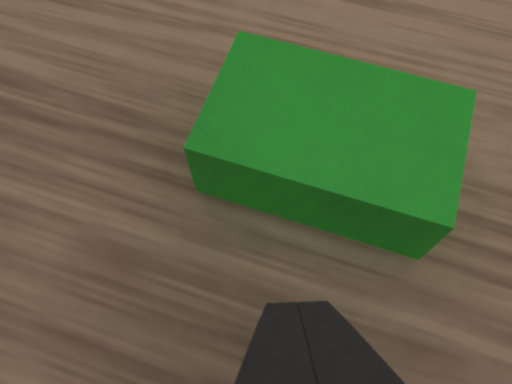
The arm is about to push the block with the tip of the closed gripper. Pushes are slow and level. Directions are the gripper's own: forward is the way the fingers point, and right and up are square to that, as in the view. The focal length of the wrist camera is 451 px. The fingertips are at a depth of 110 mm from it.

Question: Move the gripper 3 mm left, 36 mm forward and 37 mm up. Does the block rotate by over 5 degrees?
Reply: Yes.

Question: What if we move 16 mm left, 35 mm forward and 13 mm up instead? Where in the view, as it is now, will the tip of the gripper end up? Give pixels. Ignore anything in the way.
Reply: (231, 213)
